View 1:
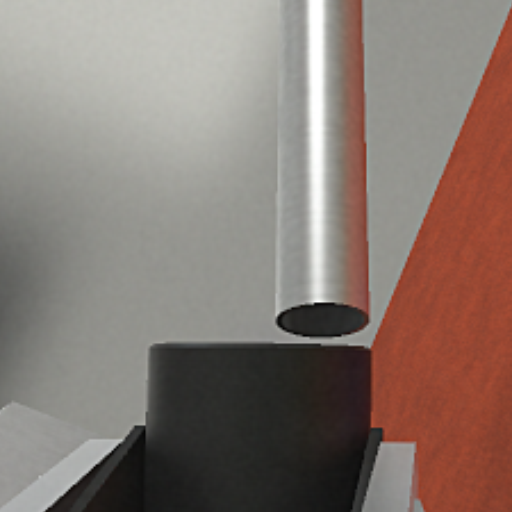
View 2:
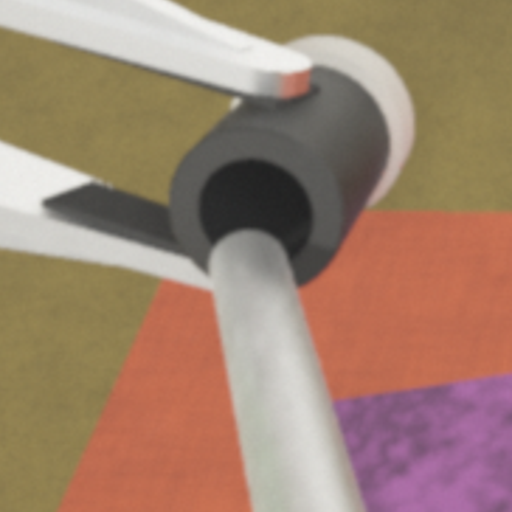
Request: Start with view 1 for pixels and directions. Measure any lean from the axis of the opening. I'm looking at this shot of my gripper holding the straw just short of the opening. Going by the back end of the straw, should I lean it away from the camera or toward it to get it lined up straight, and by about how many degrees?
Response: Toward the camera, 19°
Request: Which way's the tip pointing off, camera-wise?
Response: Toward the camera.
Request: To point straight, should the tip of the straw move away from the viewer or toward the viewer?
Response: away
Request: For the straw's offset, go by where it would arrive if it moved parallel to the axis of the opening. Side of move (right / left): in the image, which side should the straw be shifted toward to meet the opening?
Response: Left
